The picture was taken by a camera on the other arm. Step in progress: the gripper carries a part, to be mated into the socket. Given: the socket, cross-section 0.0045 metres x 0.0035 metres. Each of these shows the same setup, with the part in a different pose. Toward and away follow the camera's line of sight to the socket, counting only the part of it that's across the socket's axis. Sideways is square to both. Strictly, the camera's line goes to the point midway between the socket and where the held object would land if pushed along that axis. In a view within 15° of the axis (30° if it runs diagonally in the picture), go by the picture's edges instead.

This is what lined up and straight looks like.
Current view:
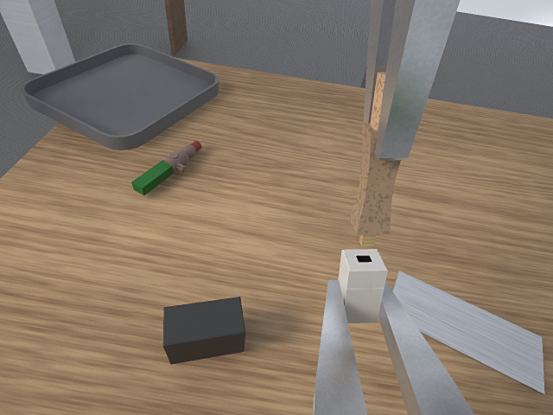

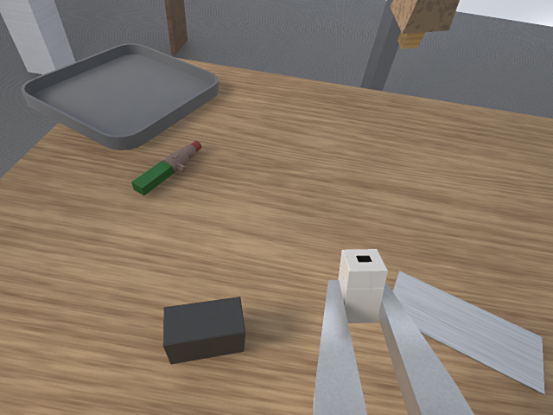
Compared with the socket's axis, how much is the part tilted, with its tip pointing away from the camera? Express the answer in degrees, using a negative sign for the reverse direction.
32.7
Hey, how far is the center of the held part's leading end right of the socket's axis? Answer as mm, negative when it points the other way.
1.8
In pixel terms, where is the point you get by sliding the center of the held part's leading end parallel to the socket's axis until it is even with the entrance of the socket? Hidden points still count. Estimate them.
(369, 261)
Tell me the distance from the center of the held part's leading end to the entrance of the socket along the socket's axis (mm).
62.3

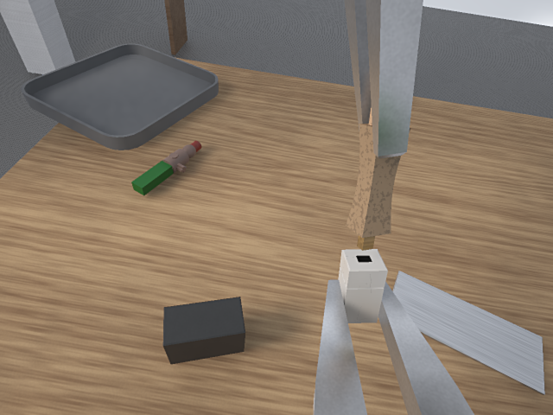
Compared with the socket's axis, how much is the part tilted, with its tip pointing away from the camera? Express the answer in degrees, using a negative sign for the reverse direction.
-8.4
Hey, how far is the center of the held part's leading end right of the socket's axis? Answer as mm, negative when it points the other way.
-0.3
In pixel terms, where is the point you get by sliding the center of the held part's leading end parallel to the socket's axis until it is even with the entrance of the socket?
(362, 262)
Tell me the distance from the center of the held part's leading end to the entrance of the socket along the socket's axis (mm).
5.9

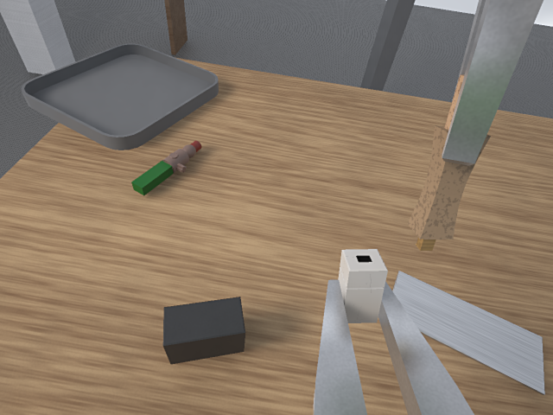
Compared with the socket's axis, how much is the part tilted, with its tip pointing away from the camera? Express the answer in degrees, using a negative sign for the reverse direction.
-2.2
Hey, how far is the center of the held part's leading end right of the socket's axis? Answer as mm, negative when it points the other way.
16.7
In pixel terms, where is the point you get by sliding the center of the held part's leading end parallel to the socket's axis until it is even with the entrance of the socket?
(420, 262)
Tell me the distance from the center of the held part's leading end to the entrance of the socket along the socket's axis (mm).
5.5

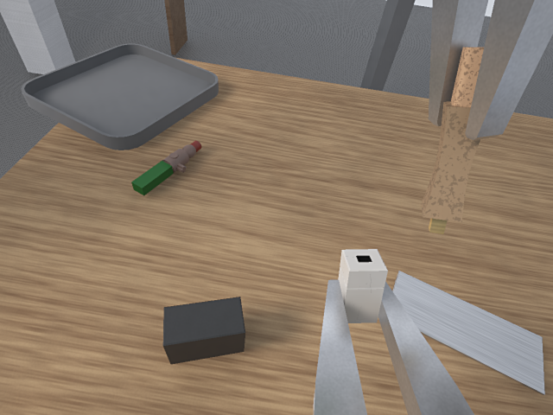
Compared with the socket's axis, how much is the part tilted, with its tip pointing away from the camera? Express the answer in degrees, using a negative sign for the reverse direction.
-2.1
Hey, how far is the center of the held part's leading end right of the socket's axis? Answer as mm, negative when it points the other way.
18.7
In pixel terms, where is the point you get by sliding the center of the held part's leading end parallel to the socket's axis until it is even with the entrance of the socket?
(427, 261)
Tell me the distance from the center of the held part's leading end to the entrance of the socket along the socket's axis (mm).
11.7

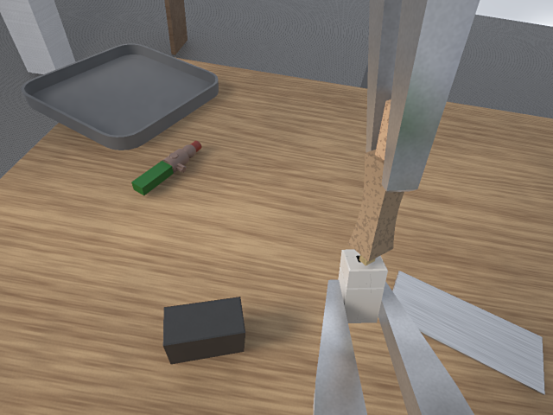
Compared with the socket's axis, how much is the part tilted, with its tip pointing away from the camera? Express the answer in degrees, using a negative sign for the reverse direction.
7.1
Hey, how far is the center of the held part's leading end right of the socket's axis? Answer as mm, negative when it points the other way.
1.0
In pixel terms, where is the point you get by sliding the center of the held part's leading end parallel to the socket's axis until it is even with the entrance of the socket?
(366, 264)
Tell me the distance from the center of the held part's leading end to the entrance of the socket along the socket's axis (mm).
1.6

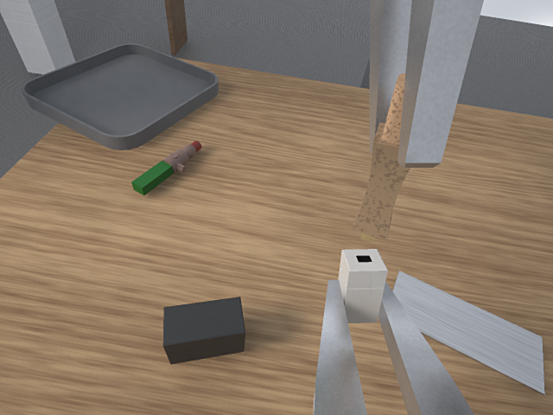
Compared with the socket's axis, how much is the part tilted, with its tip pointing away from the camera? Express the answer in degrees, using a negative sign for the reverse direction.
16.3
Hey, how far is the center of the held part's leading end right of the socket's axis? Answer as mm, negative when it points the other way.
0.1
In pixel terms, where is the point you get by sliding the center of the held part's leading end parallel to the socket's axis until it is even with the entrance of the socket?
(364, 259)
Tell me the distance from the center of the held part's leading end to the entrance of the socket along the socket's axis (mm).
8.5

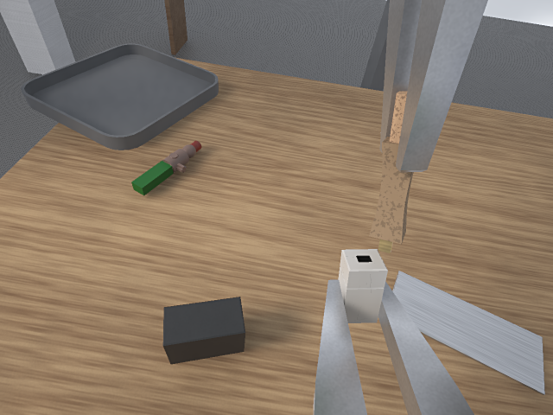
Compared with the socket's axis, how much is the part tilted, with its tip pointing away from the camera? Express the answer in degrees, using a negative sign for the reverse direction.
-2.9
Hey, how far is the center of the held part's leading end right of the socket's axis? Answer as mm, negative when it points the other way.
6.0
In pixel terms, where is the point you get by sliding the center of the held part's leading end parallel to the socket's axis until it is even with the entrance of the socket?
(384, 250)
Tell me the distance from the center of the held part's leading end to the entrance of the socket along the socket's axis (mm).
0.3
